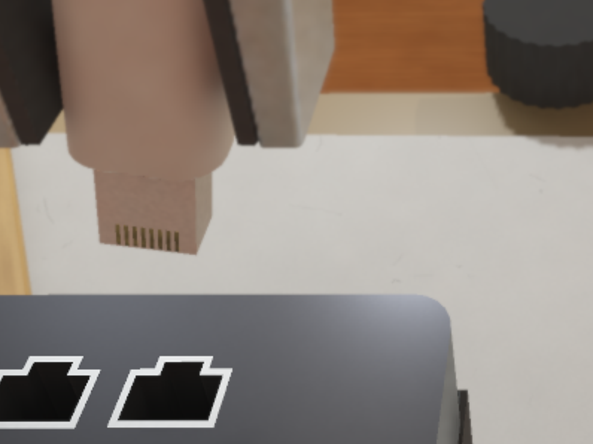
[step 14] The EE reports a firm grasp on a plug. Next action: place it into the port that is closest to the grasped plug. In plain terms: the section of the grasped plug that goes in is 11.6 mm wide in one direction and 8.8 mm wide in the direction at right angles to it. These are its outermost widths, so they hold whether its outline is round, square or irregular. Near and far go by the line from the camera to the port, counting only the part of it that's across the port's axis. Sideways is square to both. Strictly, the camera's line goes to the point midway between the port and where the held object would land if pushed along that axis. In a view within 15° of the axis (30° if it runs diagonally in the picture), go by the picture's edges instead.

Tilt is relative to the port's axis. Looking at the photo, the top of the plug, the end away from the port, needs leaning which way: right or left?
left

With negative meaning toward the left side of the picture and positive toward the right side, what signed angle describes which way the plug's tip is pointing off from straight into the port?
-9°

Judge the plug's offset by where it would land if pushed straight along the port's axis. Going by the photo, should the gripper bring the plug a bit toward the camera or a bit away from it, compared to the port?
A bit toward the camera, 3 mm.

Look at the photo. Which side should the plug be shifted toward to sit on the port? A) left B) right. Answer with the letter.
A

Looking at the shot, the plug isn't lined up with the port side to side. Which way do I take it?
Left

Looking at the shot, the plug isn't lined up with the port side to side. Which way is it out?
Right
